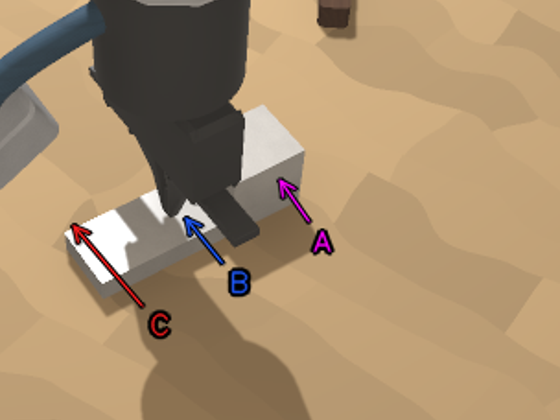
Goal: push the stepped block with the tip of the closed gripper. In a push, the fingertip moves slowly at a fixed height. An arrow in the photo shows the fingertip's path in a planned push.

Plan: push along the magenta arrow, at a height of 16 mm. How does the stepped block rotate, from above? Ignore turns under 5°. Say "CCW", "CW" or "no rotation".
CCW
